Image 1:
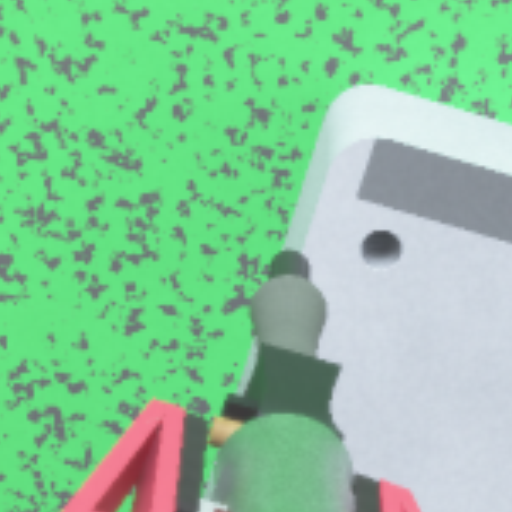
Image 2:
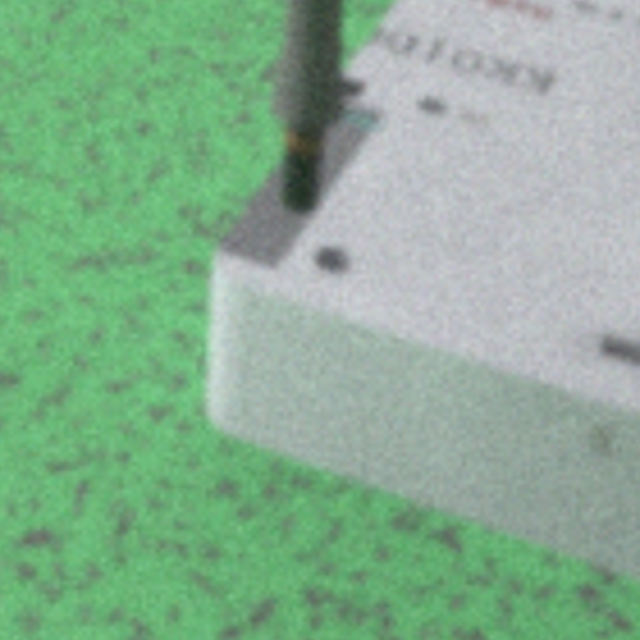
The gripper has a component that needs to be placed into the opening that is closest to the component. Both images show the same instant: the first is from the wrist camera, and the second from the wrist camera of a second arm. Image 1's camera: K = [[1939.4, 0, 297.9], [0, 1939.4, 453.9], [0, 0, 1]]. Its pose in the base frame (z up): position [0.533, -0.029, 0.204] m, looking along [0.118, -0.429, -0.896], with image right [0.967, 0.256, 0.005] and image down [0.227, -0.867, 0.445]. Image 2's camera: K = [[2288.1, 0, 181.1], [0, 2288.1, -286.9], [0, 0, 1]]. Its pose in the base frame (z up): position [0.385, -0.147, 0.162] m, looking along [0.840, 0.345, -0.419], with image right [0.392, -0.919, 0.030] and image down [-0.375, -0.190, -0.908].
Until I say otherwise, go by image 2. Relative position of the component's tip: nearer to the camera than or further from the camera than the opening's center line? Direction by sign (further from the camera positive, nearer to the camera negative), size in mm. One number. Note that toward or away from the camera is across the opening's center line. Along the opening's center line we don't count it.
-9.1
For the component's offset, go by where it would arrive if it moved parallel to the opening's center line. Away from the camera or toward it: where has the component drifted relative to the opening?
Toward it
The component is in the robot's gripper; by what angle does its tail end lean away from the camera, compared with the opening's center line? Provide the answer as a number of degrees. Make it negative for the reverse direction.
-1
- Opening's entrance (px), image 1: x=381, y=250
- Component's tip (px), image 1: x=289, y=268
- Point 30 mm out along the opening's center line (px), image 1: x=396, y=370
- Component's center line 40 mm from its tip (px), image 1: x=284, y=462
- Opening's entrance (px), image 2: x=334, y=259
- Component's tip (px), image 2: x=300, y=201
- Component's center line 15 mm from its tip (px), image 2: x=310, y=65
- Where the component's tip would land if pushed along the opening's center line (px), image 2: x=293, y=317
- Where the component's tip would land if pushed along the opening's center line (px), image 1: x=289, y=220
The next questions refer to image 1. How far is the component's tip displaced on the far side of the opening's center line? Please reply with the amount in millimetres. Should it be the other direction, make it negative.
-3.8
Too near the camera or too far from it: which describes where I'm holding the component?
Too near the camera.
